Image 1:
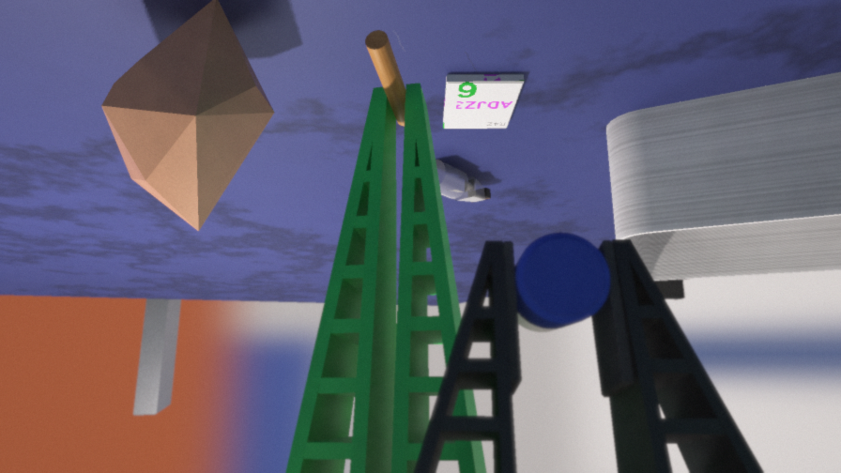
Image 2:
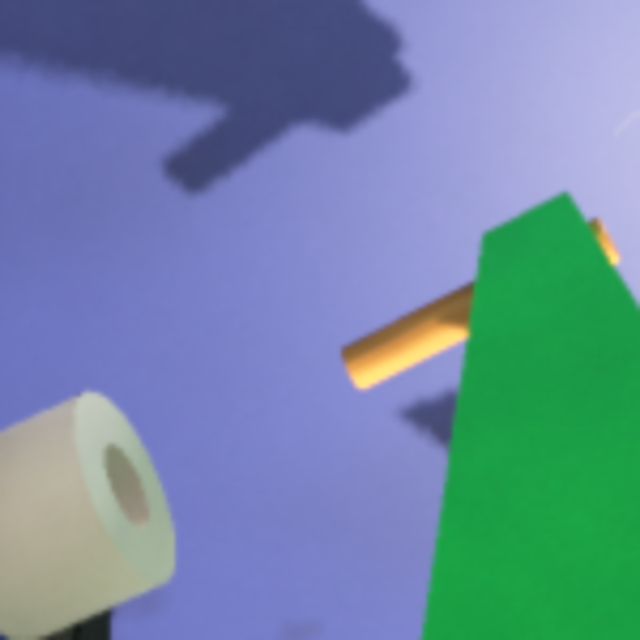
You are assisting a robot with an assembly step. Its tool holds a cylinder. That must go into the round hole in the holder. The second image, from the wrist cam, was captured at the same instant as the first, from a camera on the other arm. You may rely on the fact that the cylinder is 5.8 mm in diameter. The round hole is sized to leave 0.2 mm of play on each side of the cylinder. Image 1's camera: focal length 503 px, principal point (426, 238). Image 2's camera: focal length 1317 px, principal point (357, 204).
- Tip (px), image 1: (376, 39)
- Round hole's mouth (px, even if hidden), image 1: (540, 295)
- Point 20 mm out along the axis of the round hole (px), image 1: (527, 306)
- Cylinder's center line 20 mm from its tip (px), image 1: (394, 88)
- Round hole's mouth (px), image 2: (126, 485)
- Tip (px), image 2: (353, 368)
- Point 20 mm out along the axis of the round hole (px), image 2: (388, 367)
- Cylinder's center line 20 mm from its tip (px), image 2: (496, 295)
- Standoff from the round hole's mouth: 6.9 mm
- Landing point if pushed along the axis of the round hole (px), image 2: (302, 390)
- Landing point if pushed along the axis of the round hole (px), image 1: (371, 21)

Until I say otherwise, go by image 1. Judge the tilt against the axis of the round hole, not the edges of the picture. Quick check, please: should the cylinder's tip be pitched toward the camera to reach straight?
Yes

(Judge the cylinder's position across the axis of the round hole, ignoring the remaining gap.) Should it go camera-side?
Yes.

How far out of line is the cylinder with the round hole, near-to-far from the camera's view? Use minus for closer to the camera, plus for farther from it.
+65.4 mm

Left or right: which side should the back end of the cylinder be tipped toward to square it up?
Left

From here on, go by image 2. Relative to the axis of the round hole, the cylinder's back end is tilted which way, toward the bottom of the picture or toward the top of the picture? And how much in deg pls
Up, 2.3°
